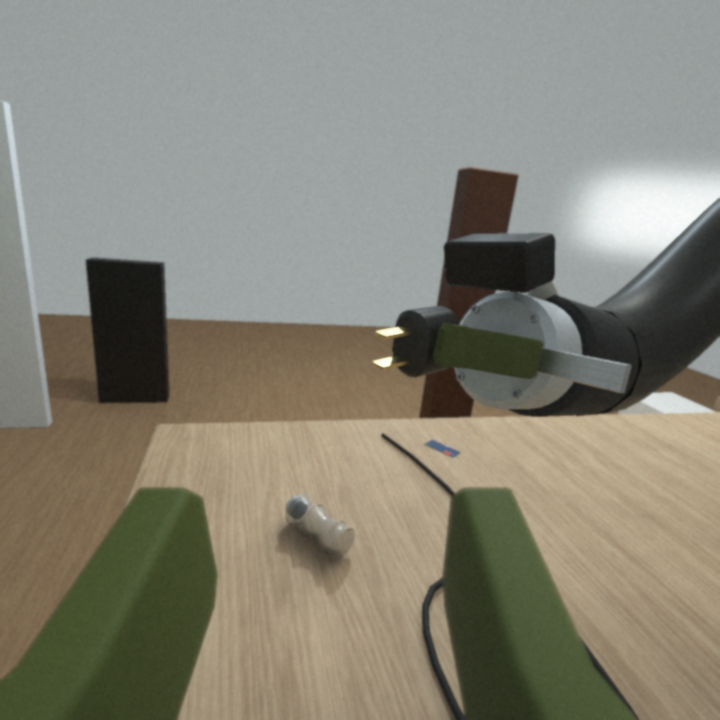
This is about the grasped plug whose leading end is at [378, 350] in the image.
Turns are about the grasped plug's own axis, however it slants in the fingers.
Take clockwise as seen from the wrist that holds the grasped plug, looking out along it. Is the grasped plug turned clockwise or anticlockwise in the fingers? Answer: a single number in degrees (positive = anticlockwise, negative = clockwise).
6
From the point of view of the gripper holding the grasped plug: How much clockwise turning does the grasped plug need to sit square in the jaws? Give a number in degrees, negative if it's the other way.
6
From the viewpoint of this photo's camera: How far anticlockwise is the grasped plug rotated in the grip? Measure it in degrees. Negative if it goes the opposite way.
-6
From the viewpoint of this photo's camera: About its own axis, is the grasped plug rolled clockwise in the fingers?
Yes
